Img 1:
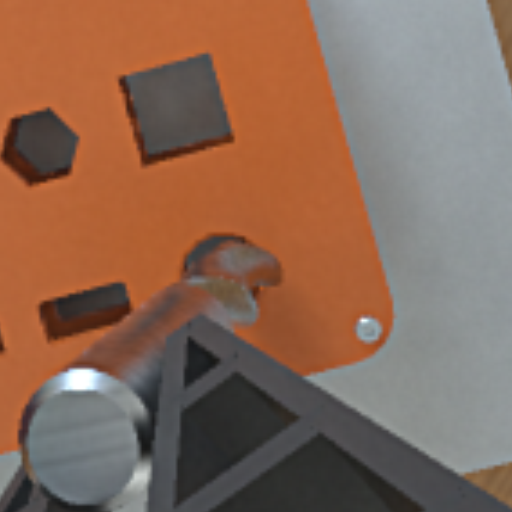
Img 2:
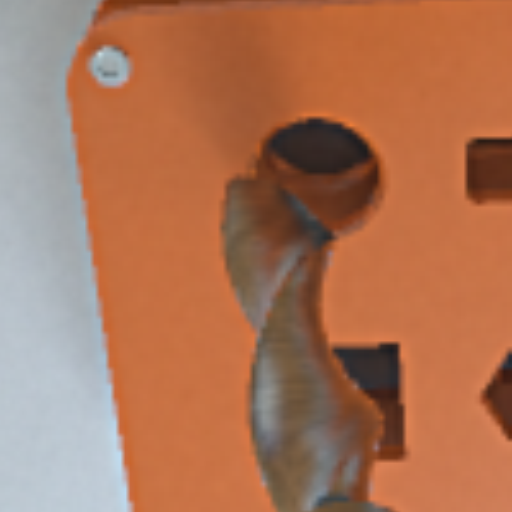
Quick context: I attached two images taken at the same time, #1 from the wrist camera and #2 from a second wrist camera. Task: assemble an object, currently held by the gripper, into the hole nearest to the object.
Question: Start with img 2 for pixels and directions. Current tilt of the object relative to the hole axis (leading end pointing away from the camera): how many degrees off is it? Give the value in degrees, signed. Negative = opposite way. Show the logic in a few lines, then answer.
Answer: Leading end at (272, 208)
50 mm back along its center line: (330, 492)
If it were straight, that would be at (238, 447)
The difference has a component of 41.3 px away from the camera
At about 9.25 px/mm, that's 41.3 / 9.25 = 4.5 mm
Its tail end leans asin(4.5 / 50) = 5° that way, so its leading end points towards the camera
Answer: -5
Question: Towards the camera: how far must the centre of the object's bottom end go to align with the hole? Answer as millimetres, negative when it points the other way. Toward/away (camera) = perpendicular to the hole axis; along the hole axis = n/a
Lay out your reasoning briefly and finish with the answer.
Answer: Img 2: leading end at (272, 208), hole at (316, 179)
Img 1: leading end at (249, 263), hole at (223, 277)
Let g be the gap along the axis, d the offset away from img 2's camera, and s the offset to the right in img 2
s ≈ -4.8 mm
In img 2 it looks 3.8 mm out along the axis: 0.41 g + 0.91 d + 0.03 s = 3.8
In img 1 it looks -2.0 mm out along the axis: 0.24 g - 0.97 d + 0.02 s = -2.0
Solving: g = 3.4 mm, d = 2.8 mm
Answer: 2.8
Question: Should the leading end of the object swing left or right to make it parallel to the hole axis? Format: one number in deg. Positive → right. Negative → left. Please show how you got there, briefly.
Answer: Leading end at (272, 208)
50 mm back along its center line: (330, 492)
If it were straight, that would be at (238, 447)
The difference has a component of 97.2 px right
At about 11.14 px/mm, that's 97.2 / 11.14 = 8.7 mm
Its tail end leans asin(8.7 / 50) = 10° that way, so its leading end points left
Answer: 10
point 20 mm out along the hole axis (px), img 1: (226, 307)
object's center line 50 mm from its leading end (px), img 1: (196, 321)
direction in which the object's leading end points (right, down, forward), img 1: [0.24, 0.05, 0.97]
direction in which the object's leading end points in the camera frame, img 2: [-0.17, -0.55, 0.82]
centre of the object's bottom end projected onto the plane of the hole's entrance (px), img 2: (273, 196)
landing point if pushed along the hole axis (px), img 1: (249, 259)
